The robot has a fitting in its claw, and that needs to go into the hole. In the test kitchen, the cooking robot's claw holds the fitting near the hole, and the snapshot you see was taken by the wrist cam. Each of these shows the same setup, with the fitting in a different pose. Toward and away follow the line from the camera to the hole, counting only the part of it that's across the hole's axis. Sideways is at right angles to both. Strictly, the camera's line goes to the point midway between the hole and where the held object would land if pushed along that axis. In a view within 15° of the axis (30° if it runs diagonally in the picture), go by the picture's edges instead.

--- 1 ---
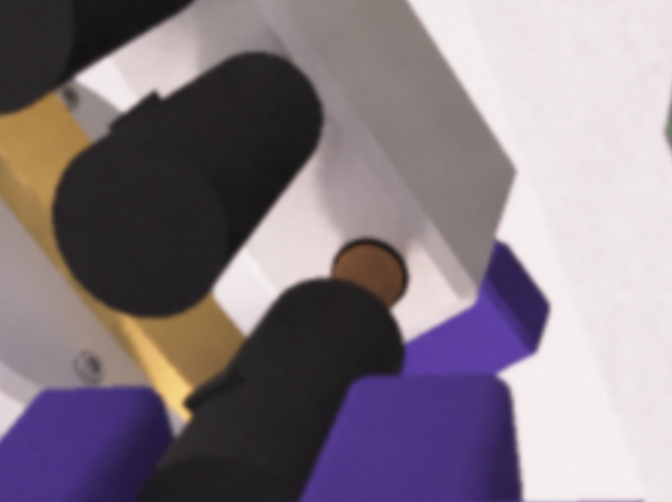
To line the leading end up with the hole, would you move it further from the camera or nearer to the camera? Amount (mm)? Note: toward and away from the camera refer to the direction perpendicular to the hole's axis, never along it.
0.0 mm

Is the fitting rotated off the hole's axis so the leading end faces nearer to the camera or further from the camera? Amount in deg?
0°
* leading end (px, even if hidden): (369, 276)
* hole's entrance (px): (369, 275)

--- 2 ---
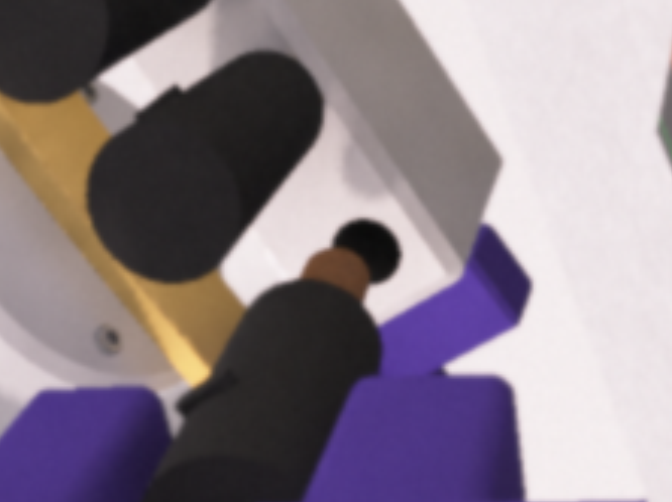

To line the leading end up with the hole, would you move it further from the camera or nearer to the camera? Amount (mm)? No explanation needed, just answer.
2.1 mm further

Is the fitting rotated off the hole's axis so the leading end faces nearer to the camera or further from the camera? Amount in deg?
3° further
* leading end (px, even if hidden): (336, 278)
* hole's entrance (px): (366, 252)

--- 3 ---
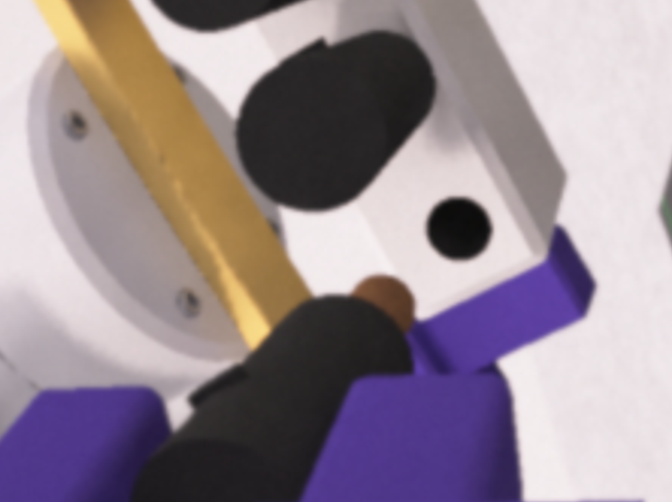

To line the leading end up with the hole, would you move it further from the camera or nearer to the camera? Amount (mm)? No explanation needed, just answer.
4.0 mm nearer
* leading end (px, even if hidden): (384, 305)
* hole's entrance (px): (458, 229)

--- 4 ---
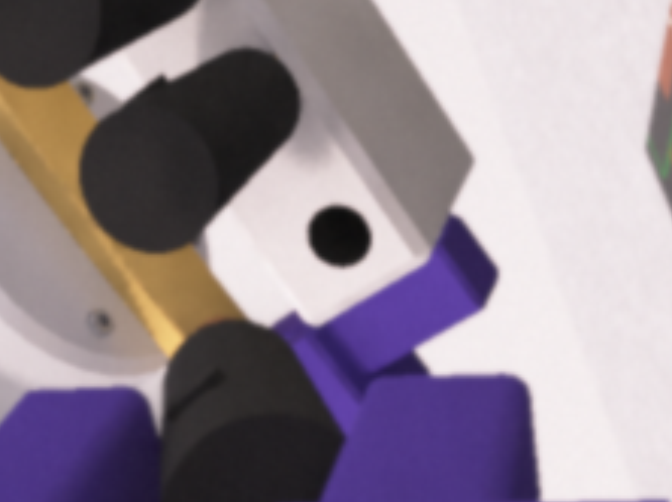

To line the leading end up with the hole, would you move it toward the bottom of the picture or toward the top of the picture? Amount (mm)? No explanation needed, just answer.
3.2 mm up

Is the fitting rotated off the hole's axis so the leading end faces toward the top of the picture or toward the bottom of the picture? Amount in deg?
9° down
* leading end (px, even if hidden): (222, 348)
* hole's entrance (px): (339, 236)

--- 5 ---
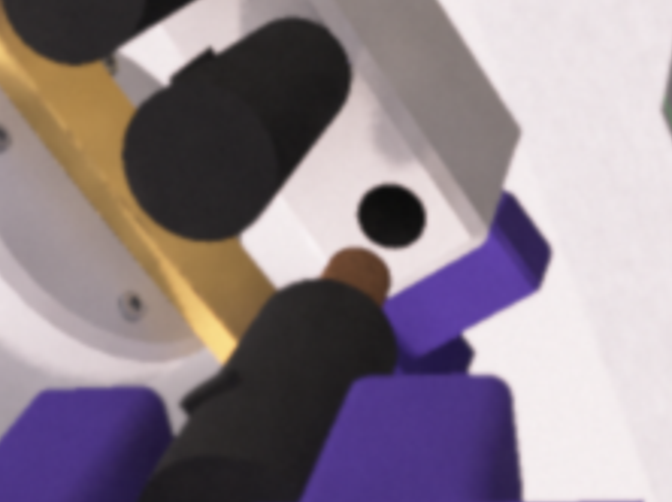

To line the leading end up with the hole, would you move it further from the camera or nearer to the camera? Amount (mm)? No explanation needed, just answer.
0.4 mm nearer

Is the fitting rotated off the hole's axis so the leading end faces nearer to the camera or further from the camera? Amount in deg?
2° further
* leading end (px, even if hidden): (358, 277)
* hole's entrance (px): (391, 216)

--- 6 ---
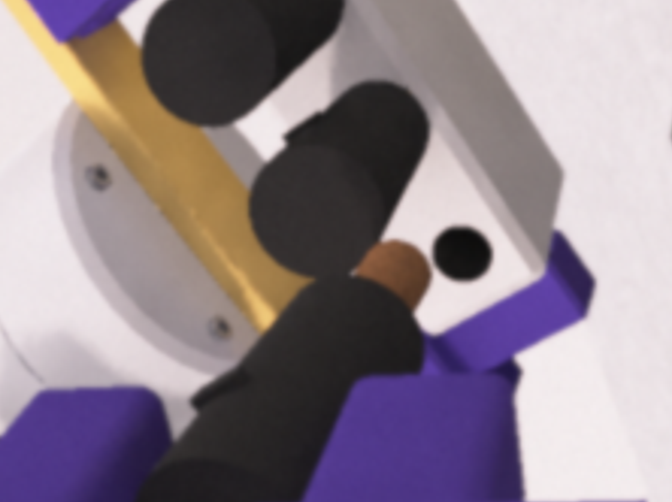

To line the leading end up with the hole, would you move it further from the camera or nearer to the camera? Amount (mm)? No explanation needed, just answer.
12.2 mm further

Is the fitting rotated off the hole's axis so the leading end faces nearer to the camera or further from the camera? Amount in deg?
3° nearer
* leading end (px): (399, 270)
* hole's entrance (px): (462, 254)

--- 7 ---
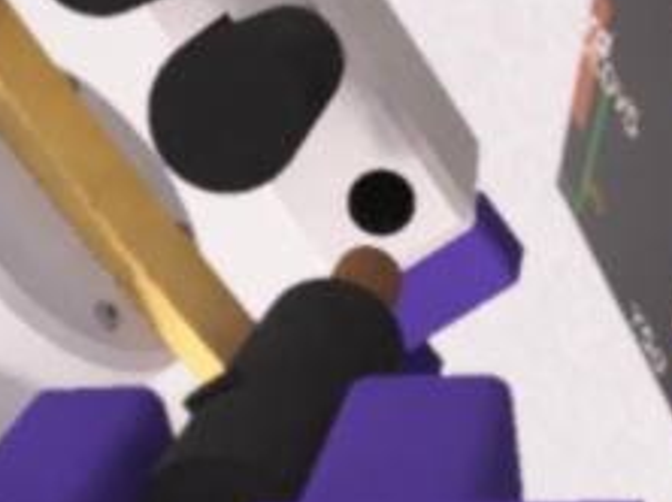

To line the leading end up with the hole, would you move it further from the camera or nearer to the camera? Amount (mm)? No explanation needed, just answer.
2.6 mm nearer

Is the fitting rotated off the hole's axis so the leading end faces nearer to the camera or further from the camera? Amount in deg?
7° nearer
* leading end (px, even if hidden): (369, 276)
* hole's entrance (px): (381, 203)
